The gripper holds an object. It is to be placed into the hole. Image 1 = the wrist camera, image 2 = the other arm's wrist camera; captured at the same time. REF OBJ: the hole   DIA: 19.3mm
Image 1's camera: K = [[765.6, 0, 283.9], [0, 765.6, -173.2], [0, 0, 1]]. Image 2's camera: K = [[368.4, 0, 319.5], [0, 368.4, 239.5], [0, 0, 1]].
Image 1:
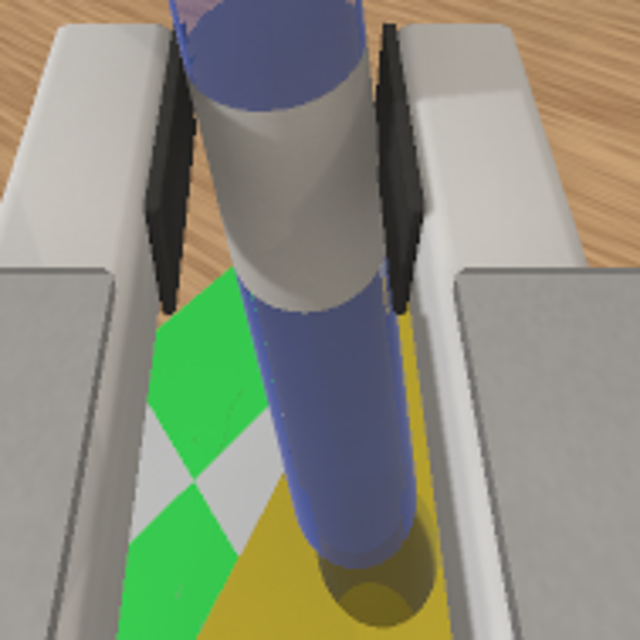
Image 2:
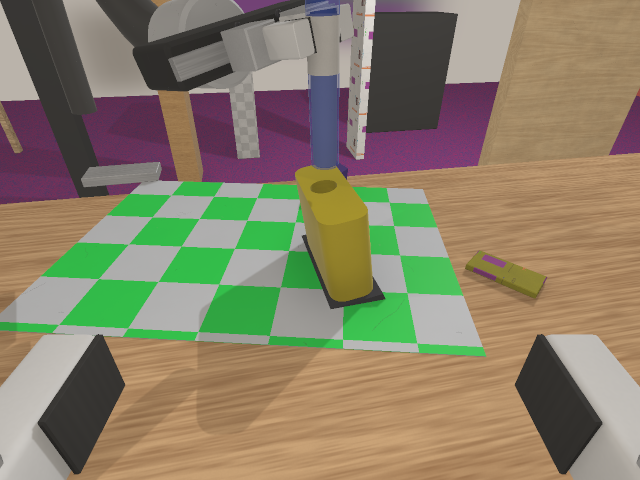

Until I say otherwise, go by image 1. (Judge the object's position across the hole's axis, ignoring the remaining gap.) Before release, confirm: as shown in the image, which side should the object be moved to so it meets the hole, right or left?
Right

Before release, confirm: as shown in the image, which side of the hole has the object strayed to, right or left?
Left

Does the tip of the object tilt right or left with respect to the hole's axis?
right

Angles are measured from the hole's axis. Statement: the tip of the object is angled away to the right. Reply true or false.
true

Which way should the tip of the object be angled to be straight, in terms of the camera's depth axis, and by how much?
Away from the camera, 4°

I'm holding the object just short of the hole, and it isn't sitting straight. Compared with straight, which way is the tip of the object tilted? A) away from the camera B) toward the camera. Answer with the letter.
B
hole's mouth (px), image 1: [376, 542]
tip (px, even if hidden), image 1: [354, 491]
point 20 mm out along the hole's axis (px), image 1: [377, 487]
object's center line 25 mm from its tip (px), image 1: [337, 395]
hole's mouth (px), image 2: [323, 186]
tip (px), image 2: [325, 164]
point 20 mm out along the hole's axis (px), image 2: [319, 160]
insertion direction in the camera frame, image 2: [0.13, 0.80, 0.58]
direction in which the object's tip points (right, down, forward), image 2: [0.02, 0.81, 0.58]
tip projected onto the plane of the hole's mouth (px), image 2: [327, 184]
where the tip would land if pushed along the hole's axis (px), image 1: [355, 532]
